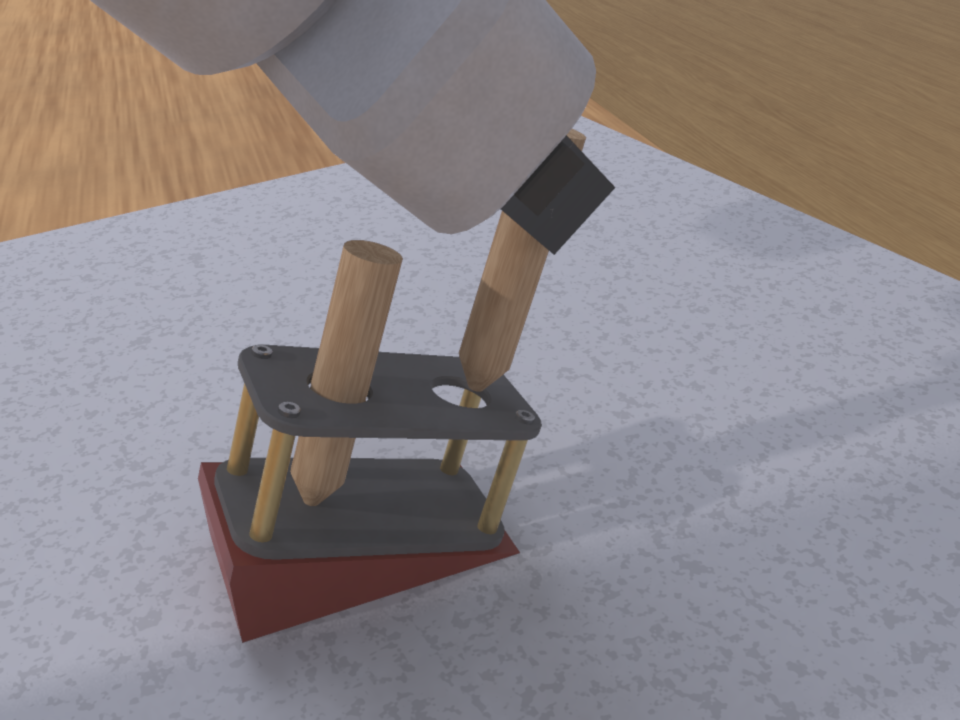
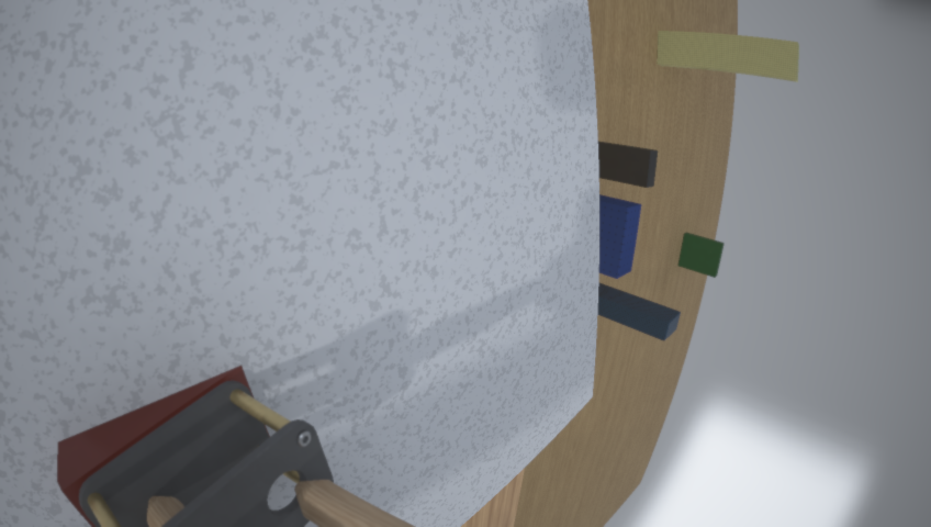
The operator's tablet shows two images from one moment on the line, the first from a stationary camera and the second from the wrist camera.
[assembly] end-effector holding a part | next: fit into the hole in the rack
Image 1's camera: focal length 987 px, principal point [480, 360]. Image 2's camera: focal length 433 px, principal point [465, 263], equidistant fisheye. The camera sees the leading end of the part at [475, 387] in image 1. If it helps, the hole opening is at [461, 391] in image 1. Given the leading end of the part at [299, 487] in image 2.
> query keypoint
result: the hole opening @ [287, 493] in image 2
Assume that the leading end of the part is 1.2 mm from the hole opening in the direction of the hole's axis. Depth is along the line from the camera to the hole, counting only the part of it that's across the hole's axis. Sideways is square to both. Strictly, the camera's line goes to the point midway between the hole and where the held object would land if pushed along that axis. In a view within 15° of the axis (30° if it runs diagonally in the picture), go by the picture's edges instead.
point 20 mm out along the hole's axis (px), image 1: [483, 317]
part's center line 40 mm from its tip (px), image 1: [524, 235]
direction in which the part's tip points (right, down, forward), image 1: [-0.28, 0.87, 0.40]
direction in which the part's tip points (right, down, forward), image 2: [-0.88, -0.17, 0.44]
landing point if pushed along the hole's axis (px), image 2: [296, 485]
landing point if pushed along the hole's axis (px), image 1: [474, 392]
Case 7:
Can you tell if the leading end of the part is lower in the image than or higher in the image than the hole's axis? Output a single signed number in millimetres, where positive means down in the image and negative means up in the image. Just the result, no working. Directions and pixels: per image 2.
-3.4
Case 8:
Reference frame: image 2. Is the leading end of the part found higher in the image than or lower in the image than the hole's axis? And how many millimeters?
higher, 3.4 mm
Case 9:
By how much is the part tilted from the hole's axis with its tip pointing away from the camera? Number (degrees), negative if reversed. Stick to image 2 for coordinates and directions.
0
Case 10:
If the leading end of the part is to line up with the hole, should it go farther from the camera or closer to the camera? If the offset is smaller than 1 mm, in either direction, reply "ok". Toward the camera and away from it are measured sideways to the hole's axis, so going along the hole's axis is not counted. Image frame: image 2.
closer
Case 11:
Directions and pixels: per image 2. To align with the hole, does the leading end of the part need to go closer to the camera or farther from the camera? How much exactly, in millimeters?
closer, 1.2 mm
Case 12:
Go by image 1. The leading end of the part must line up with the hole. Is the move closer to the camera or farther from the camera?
closer
